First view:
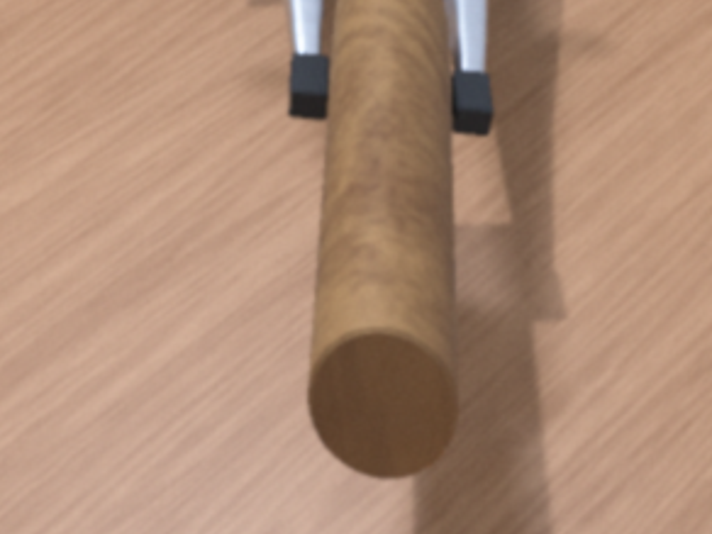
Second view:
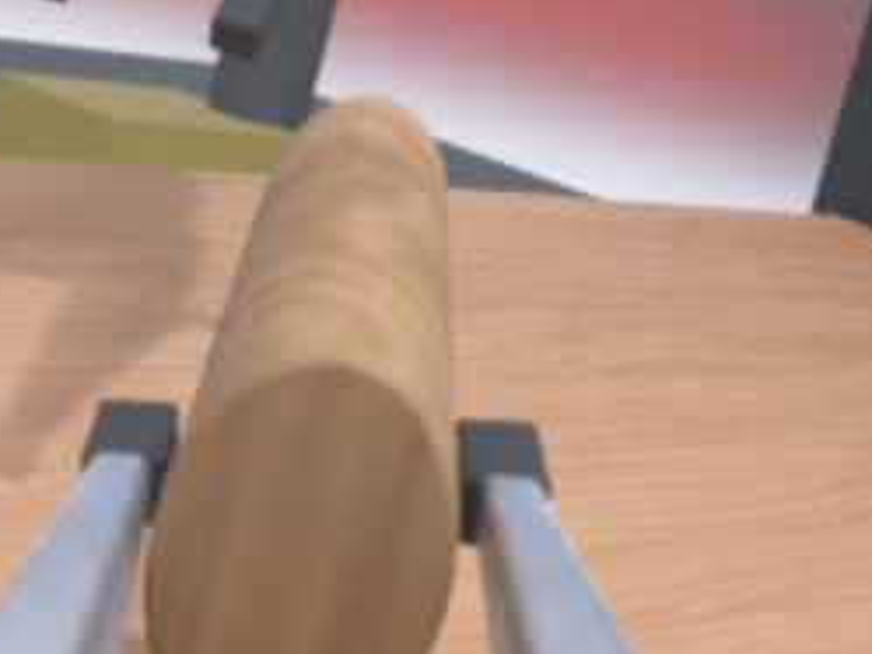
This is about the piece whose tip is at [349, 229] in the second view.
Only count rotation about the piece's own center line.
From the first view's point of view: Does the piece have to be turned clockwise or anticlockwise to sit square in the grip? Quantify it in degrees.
11 degrees clockwise
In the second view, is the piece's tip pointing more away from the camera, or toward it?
Away
